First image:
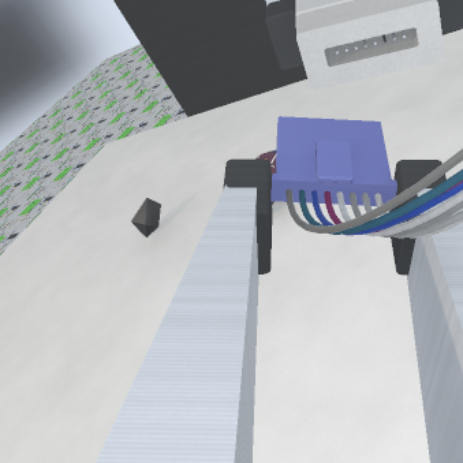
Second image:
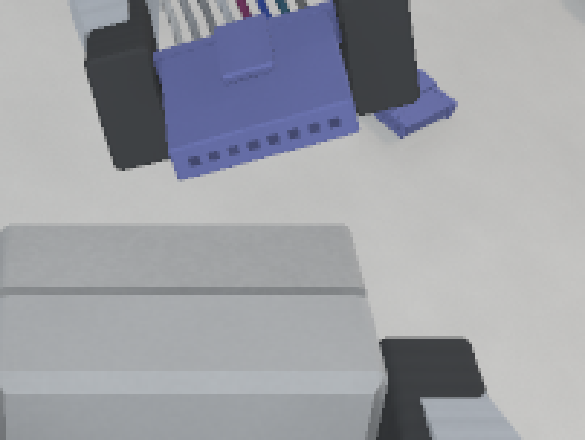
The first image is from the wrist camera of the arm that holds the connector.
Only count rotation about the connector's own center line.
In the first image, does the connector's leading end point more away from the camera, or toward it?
away
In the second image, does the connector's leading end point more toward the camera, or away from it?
toward
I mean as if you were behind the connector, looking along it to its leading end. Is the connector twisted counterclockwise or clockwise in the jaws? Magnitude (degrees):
3° clockwise
